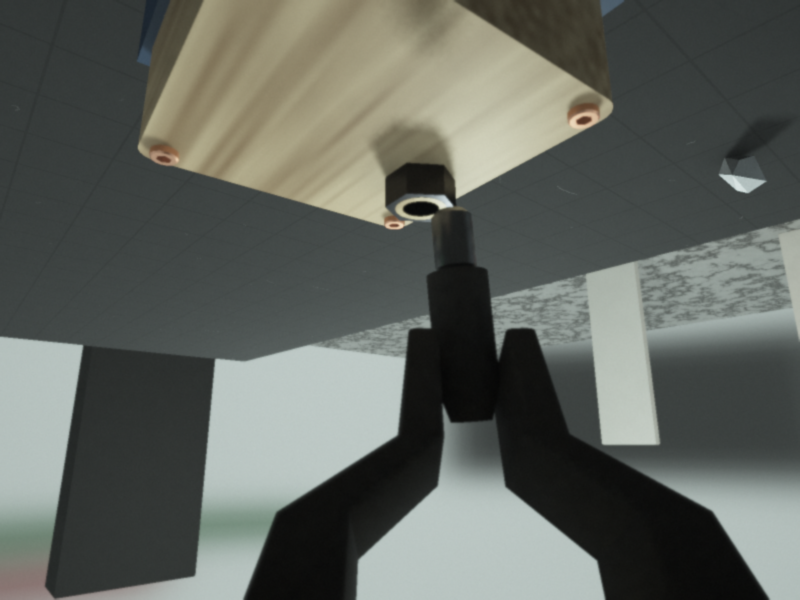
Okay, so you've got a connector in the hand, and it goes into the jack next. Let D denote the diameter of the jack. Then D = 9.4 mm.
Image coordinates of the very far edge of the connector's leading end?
[450, 216]
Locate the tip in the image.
[450, 211]
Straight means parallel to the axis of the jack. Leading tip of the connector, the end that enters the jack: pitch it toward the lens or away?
Away
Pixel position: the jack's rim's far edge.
[421, 216]
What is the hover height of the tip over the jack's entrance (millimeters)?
8.5 mm
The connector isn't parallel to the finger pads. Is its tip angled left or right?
left
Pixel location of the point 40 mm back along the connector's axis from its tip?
[469, 399]
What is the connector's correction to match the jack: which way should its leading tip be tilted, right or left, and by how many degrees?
Right, 4 degrees
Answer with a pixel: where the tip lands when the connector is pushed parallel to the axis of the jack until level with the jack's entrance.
[449, 176]
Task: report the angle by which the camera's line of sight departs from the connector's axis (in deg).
70°
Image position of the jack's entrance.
[420, 208]
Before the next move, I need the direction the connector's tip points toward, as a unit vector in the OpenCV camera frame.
[-0.08, -0.98, 0.20]
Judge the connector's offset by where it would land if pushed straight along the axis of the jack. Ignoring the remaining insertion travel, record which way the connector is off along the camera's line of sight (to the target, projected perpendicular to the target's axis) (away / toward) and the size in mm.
Toward, 16.4 mm
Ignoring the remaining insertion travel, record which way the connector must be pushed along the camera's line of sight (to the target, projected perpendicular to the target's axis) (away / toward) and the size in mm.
Away, 16.4 mm
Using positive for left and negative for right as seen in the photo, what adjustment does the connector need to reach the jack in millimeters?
+6.8 mm
